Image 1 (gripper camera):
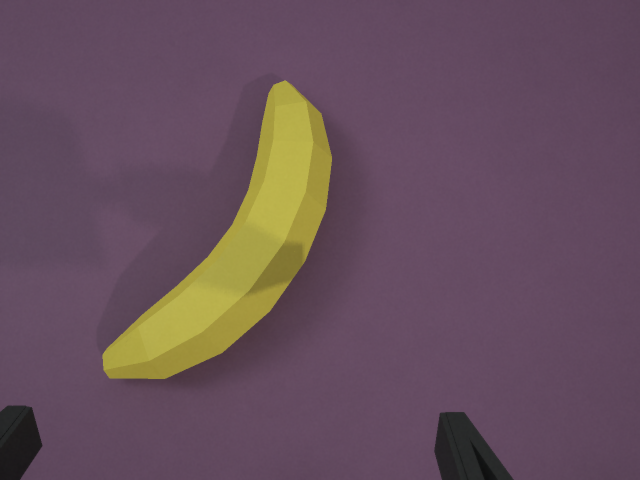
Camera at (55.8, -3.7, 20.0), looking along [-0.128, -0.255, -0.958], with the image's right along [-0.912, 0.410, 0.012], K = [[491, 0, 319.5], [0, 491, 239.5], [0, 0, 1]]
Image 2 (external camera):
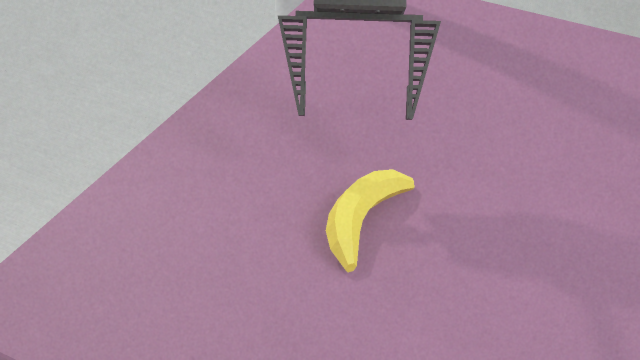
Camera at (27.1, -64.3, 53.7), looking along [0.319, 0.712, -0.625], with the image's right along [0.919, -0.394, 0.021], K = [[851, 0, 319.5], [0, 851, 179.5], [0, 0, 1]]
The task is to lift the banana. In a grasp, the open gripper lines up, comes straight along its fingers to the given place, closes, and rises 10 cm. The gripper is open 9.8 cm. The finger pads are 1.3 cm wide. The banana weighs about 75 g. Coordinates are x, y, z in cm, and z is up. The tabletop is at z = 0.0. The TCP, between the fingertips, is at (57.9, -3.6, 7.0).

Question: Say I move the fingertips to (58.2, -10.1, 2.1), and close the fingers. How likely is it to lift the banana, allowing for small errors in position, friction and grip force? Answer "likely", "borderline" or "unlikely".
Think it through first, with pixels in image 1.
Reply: Open fingertips: (53, 251) and (315, 255)
Their height above the table: 2.1 cm
Way in: clear.
The fingers overlap it by 1.5 cm from their tips.
They meet a corner or a slope.
That's too steep for friction to hold.
Answer: unlikely
